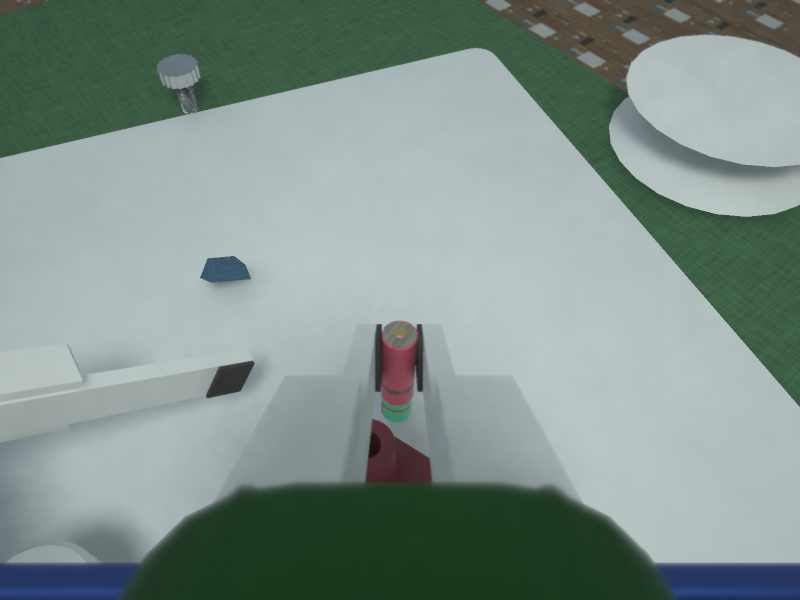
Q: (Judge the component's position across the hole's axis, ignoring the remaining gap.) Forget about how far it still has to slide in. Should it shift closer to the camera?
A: Yes
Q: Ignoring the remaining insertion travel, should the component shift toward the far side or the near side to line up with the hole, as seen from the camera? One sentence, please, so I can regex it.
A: It should shift toward the near side.
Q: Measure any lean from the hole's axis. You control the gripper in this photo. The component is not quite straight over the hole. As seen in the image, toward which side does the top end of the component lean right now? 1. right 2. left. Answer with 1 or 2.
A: 1
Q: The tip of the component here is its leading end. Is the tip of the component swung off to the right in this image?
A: No.
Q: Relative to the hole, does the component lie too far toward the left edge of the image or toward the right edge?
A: It lies too far toward the right edge.
